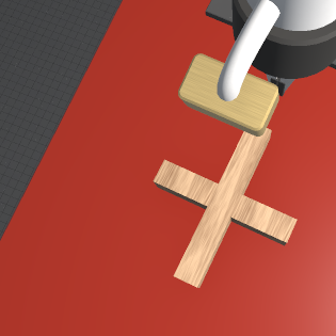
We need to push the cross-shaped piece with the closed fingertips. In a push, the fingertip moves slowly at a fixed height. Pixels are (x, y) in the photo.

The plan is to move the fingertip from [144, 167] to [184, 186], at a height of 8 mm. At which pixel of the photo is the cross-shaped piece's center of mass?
[224, 202]

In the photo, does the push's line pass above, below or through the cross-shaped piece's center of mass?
Through it

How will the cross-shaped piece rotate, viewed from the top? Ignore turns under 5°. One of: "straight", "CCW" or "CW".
straight
